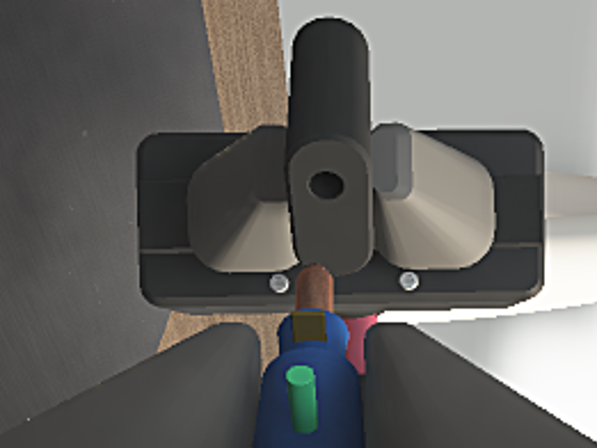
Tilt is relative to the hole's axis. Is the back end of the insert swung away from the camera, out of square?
No
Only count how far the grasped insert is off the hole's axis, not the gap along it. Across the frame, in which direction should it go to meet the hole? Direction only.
right
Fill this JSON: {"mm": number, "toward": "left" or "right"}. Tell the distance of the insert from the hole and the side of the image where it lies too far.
{"mm": 1.5, "toward": "left"}
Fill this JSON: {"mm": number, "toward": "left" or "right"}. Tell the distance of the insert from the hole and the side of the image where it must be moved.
{"mm": 1.5, "toward": "right"}
